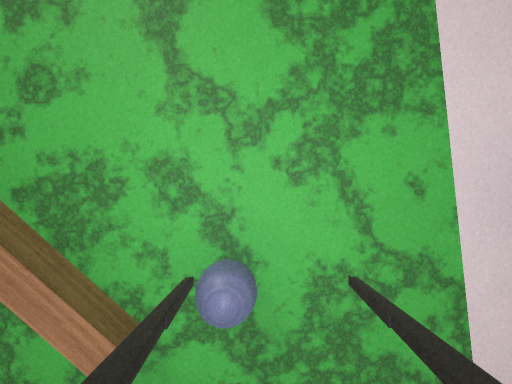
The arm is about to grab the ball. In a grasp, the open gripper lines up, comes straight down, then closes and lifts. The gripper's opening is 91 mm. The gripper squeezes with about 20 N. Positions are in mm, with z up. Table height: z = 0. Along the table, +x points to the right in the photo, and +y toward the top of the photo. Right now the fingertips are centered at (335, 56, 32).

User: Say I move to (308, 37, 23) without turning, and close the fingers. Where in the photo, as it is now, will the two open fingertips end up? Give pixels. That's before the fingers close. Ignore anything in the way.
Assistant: (155, 303) and (298, 302)

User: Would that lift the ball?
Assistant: Yes.

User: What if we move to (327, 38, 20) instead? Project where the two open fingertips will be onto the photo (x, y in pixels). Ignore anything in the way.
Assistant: (187, 299) and (326, 298)

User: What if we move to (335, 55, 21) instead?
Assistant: (199, 273) and (339, 273)

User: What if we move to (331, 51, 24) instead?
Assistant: (191, 282) and (336, 282)

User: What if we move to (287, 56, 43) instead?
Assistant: (96, 291) and (268, 290)

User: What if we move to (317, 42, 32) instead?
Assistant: (164, 304) and (318, 303)
